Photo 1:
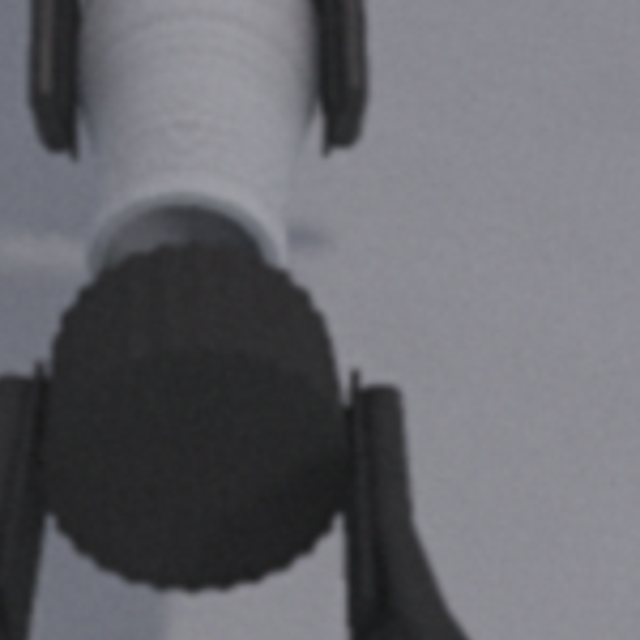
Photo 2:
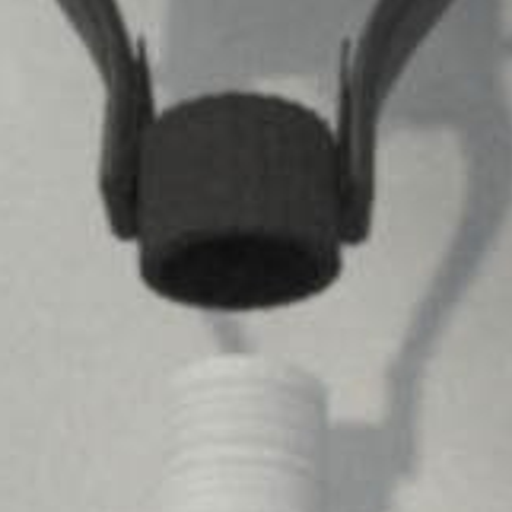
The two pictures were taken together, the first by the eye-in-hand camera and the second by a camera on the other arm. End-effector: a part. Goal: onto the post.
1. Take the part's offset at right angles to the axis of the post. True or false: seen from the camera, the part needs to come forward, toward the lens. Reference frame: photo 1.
False
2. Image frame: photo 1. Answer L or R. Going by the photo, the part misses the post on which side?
R
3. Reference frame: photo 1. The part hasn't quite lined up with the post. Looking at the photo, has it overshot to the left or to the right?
It has overshot to the right.
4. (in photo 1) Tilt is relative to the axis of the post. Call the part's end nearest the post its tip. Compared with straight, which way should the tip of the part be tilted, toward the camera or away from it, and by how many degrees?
Toward the camera, 9.9°
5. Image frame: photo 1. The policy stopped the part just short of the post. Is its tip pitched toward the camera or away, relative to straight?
Its tip is pitched away from the camera.
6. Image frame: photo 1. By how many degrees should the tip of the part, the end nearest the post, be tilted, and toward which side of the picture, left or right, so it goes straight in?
3.3° to the right
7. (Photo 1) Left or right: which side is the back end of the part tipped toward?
Right
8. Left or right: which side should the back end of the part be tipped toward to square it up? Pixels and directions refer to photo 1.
Left
